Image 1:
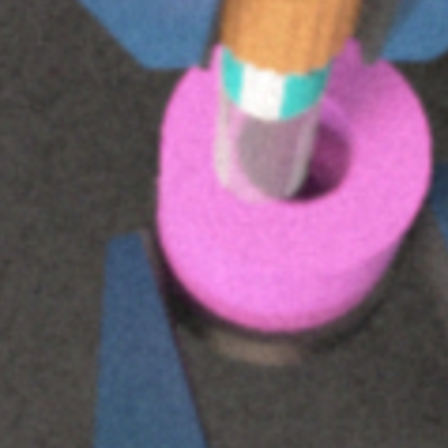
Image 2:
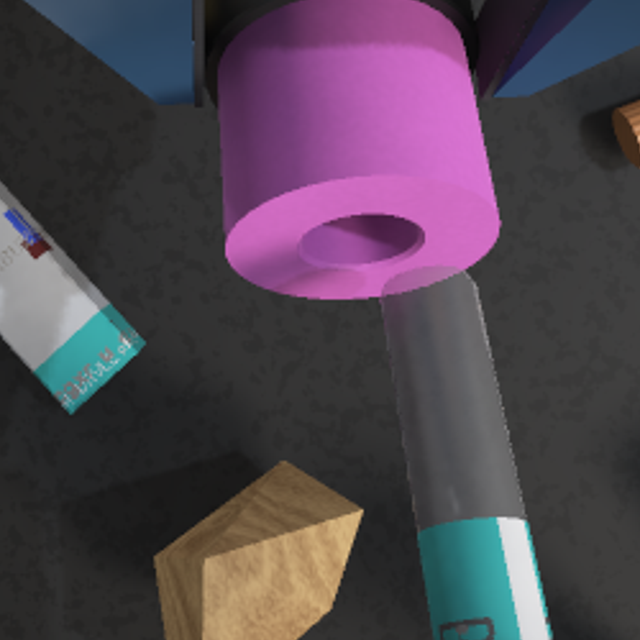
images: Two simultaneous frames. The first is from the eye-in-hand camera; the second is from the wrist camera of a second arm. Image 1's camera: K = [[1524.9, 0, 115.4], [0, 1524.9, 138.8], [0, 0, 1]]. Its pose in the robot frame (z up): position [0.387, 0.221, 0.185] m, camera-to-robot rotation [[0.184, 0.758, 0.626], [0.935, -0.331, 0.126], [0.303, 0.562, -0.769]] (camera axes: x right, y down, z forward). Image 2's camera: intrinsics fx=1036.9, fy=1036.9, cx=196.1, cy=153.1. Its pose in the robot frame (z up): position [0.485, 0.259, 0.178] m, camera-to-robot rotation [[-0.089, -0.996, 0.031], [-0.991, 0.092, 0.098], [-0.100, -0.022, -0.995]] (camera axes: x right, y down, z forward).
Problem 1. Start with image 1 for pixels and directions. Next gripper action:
Shift the grasped vial 2.7 mm right and 4.7 mm away from the camera. Then push it straight in.
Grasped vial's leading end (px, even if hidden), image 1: x=260, y=163
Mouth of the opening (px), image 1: x=296, y=145
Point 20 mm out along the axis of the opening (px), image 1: x=321, y=53
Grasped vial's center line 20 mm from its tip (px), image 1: x=274, y=70
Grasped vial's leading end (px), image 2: x=426, y=284
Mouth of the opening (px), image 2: x=360, y=244
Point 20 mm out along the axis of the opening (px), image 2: x=388, y=466
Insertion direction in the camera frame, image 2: [-0.03, -0.85, 0.52]
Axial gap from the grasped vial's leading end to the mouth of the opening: 5.4 mm
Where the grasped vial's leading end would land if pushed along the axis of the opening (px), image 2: x=417, y=228
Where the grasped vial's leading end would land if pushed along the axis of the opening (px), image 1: x=255, y=184
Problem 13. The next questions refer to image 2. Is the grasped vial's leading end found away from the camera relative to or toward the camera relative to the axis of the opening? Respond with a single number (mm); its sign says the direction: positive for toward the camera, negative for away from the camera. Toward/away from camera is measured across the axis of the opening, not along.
+1.7
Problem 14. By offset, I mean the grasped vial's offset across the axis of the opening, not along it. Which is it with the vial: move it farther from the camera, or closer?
Move it farther from the camera, 1.7 mm.
